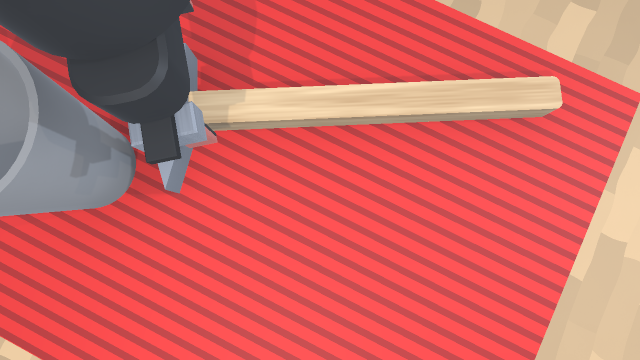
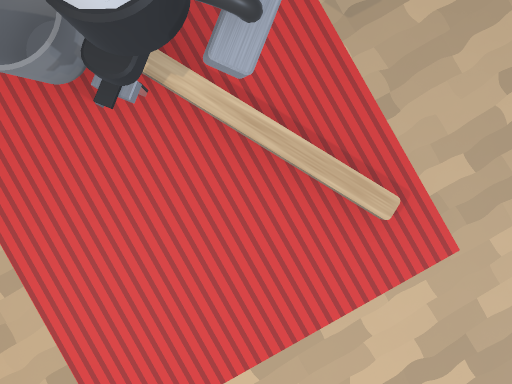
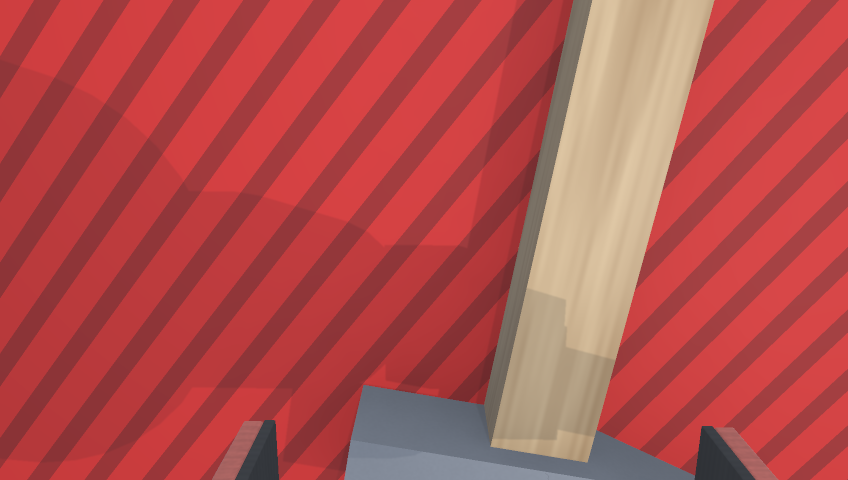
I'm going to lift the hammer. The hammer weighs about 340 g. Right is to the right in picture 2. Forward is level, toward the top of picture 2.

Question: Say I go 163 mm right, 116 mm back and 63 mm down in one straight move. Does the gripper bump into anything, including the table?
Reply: Yes
